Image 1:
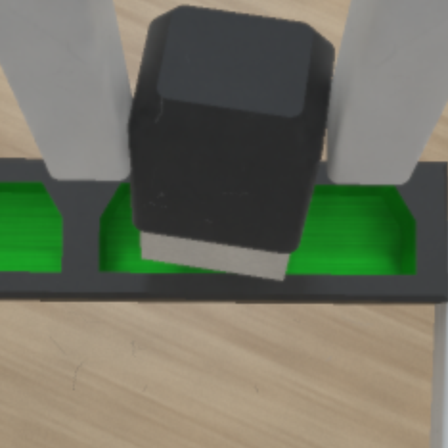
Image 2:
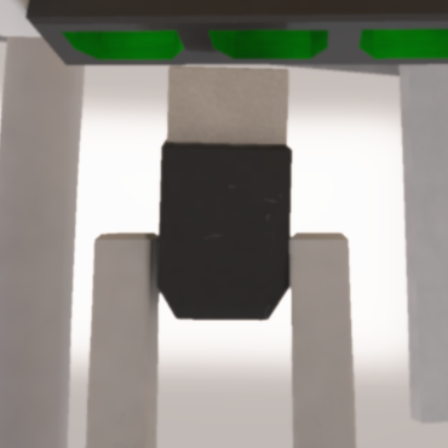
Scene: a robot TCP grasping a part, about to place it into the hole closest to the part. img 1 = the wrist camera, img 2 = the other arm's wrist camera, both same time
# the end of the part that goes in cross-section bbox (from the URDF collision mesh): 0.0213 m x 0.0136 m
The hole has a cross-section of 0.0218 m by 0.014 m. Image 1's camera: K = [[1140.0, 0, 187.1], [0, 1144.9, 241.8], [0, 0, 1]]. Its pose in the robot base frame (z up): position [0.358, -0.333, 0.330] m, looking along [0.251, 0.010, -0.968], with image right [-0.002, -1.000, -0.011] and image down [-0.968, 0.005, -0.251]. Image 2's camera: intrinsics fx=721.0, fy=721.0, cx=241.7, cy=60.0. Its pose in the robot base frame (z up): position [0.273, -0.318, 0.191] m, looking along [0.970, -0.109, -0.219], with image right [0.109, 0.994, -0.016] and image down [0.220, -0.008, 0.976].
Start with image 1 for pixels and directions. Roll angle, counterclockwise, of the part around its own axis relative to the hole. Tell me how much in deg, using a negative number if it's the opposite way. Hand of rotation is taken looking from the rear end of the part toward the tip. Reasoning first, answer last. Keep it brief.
Across its tip, its midline runs from (149,218) to (288,240)
Matched to the hole, that would run from (148,228) to (289,230)
So it's rolled about 9° clockwise
Answer: -9

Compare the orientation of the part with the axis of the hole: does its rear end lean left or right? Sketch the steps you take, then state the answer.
Tip at (219,229)
30 mm back along its center line: (229,125)
If it were straight, that would be at (223,205)
The difference has a component of 7.2 px right
At about 7.91 px/mm, that's 7.2 / 7.91 = 0.9 mm
Its rear end leans asin(0.9 / 30) = 2° that way, so its tip points left
Answer: right

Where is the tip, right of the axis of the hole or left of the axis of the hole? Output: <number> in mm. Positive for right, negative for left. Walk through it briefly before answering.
Tip at (219,229), hole at (169,227)
Gap along the axis ≈ 4.9 mm
Pushed straight in, it lands at (218,232)
Its miss has a component of 49.5 px right
Scale that way ≈ 6.42 px/mm
Offset = 49.5 / 6.42 = 7.7 mm
Answer: 7.7

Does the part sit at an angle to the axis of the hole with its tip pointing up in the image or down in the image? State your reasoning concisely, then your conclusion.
Tip at (219,229)
30 mm back along its center line: (229,125)
If it were straight, that would be at (223,205)
The difference has a component of 83.0 px up in the image
At about 7.86 px/mm, that's 83.0 / 7.86 = 10.6 mm
Its rear end leans asin(10.6 / 30) = 21° that way, so its tip points down in the image
Answer: down

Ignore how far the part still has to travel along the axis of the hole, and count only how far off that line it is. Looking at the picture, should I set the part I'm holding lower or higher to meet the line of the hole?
higher

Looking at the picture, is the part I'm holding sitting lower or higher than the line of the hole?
lower
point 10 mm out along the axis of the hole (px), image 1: (167,220)
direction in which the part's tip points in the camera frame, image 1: [-0.02, 0.43, 0.90]
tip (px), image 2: (227,68)
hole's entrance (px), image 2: (269,45)
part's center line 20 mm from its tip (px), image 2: (225,175)
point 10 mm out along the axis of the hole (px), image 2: (268,95)
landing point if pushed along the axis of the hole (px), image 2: (229,44)
